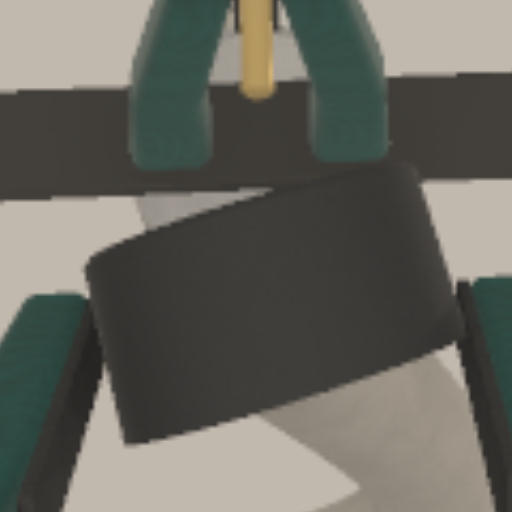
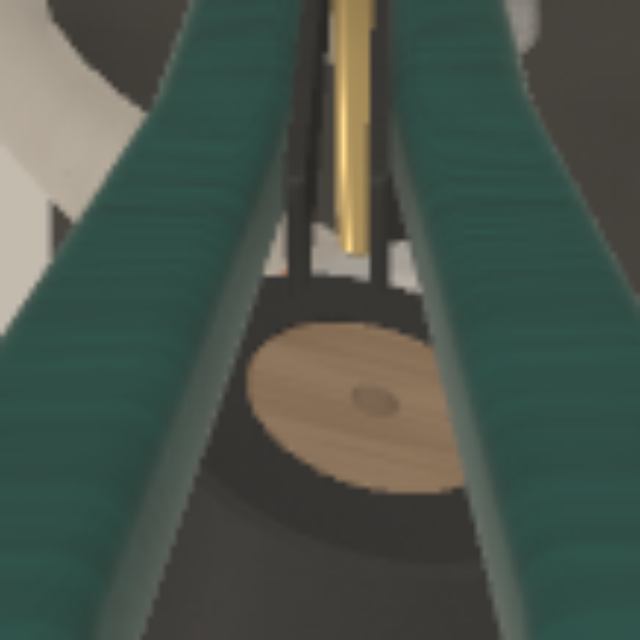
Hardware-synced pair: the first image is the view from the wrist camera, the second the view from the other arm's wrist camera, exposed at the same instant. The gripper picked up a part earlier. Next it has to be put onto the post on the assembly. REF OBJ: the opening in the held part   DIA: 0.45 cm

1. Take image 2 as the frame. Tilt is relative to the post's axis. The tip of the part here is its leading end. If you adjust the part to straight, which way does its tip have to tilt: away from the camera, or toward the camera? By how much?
Toward the camera, 3 degrees

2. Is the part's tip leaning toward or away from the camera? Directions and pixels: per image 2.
It's leaning away from the camera.

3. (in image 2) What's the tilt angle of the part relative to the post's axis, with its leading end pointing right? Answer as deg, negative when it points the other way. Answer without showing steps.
14

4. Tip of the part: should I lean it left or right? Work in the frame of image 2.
Left.

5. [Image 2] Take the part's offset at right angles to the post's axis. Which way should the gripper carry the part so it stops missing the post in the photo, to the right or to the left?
It should carry it to the left.
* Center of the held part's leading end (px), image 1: x=251, y=212
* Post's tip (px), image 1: x=258, y=97
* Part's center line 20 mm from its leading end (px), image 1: x=297, y=380
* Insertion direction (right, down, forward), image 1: [-0.05, -0.94, 0.35]
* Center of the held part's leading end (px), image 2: x=374, y=400
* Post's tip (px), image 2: x=359, y=249
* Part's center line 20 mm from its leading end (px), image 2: x=325, y=605
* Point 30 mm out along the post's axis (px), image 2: x=364, y=551
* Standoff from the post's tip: 1.40 cm
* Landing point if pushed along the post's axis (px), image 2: x=371, y=256
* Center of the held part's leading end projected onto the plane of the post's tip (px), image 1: x=248, y=99

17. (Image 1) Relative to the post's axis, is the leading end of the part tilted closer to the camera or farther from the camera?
Closer

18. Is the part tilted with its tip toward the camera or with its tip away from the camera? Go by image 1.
It's tilted 3° with its tip toward the camera.

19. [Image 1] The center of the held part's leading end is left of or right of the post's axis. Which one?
Left

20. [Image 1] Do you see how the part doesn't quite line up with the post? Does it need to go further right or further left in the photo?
It needs to go further right.
